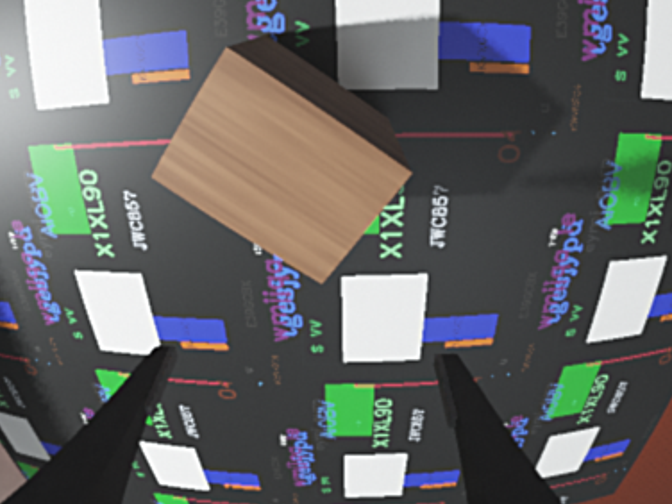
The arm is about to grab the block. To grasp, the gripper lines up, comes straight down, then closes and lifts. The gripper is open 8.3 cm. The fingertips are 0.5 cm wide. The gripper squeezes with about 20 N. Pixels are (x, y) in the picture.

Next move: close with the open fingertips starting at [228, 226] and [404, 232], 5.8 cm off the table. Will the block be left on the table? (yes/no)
yes
